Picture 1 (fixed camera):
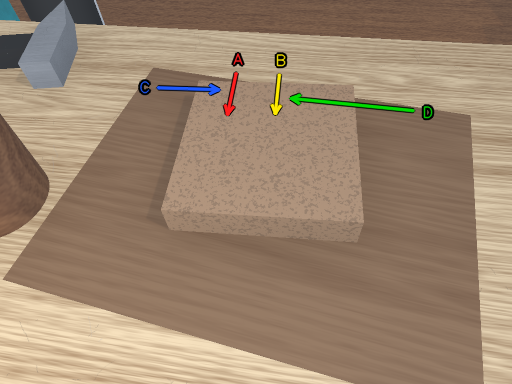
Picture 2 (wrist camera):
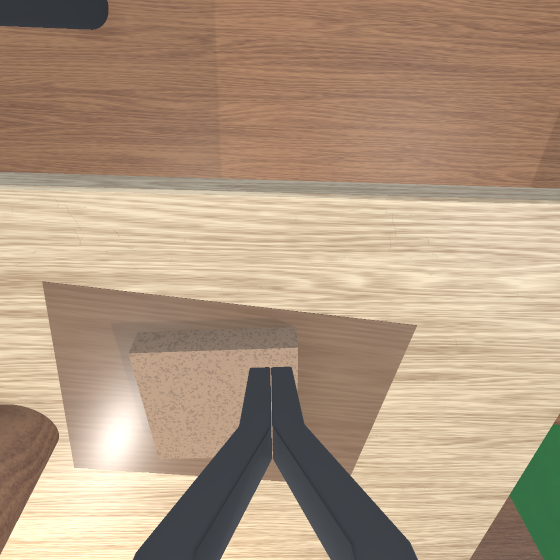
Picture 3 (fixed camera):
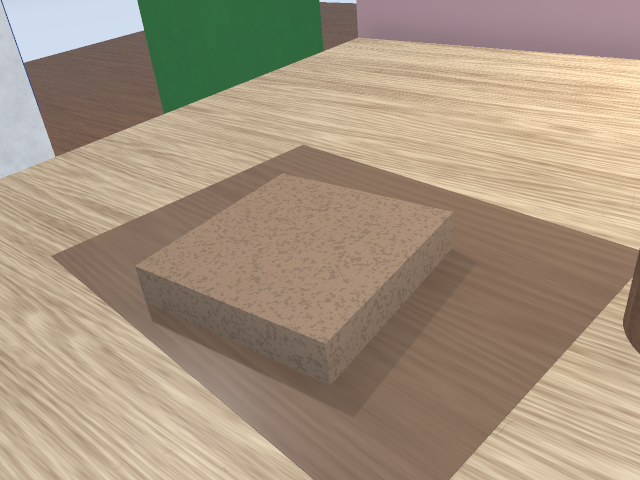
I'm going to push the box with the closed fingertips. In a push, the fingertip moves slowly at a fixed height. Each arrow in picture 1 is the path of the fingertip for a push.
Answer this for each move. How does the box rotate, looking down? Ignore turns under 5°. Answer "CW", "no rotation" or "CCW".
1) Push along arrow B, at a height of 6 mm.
no rotation
